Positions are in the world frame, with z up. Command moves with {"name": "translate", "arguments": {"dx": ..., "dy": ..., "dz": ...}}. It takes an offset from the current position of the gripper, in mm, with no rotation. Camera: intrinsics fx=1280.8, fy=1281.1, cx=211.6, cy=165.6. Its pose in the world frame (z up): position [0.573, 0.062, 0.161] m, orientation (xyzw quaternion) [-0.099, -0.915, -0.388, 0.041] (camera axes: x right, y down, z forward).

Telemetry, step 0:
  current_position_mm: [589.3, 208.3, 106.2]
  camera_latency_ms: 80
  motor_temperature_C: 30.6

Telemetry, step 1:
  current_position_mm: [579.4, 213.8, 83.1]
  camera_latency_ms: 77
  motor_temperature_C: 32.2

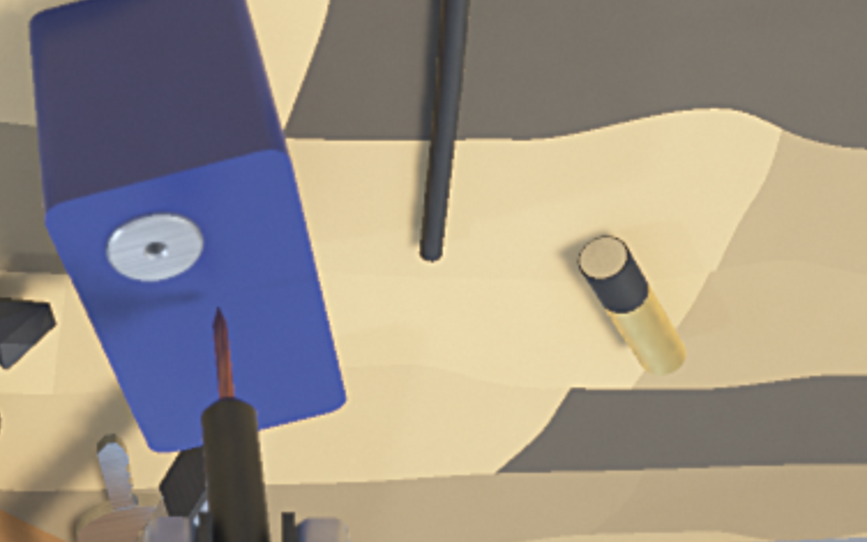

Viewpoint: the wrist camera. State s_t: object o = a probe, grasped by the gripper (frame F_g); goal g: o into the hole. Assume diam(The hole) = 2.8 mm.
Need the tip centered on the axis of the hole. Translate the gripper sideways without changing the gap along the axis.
{"name": "translate", "arguments": {"dx": 6.7, "dy": -13.6, "dz": 0.0}}
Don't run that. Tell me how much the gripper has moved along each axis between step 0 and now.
[-9.9, 5.5, -23.1]
